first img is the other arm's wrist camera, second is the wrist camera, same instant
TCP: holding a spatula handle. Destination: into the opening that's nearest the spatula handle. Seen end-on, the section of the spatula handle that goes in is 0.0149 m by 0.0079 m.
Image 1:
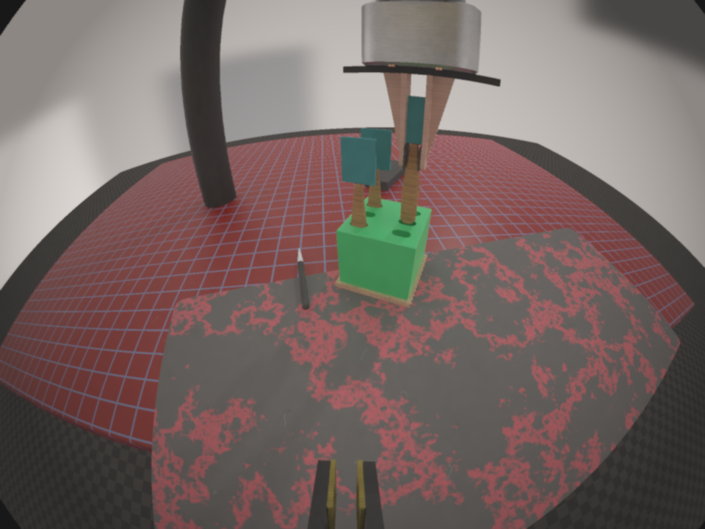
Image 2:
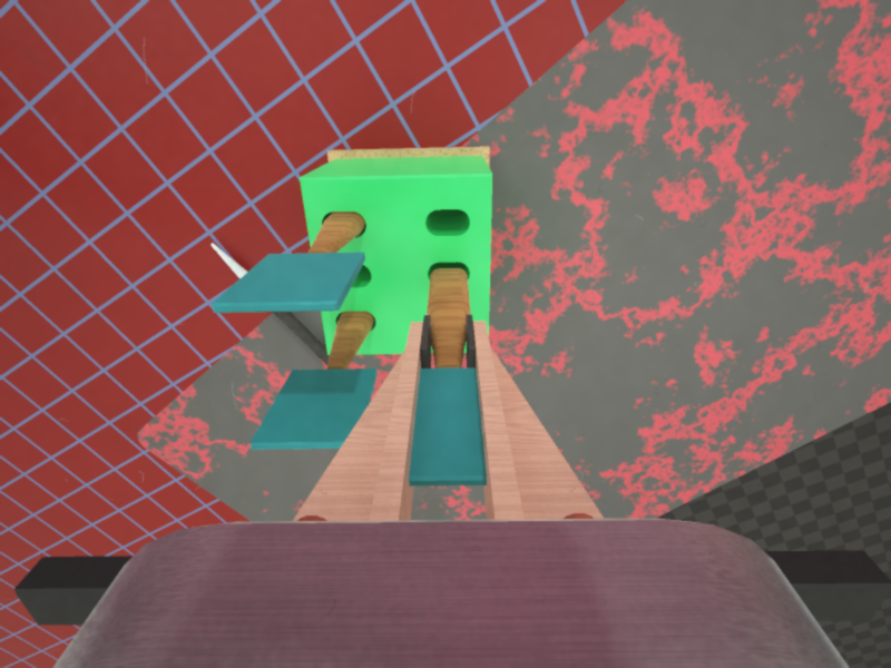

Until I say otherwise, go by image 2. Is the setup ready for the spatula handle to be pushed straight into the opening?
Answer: Yes. It's lined up and straight, so push it straight in.
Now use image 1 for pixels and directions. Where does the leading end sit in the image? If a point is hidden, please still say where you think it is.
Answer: (407, 222)
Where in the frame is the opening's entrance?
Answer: (407, 222)
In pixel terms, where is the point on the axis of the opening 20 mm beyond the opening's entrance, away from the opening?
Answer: (409, 203)
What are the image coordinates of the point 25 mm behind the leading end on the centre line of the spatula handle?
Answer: (409, 198)
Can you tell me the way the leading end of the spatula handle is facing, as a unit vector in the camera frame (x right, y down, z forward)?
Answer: [0.00, 0.76, 0.65]
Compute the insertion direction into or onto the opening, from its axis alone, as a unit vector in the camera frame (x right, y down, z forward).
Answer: [0.00, 0.76, 0.65]
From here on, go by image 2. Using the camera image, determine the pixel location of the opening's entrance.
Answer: (448, 274)
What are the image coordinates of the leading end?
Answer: (448, 274)
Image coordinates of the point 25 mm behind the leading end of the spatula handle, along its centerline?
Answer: (448, 297)
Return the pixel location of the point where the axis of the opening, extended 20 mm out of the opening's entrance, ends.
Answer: (448, 292)
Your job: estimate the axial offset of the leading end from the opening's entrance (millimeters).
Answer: 0.2
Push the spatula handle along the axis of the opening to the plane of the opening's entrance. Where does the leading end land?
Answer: (448, 274)
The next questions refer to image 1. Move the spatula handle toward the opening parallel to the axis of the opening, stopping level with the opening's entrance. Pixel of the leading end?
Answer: (407, 222)
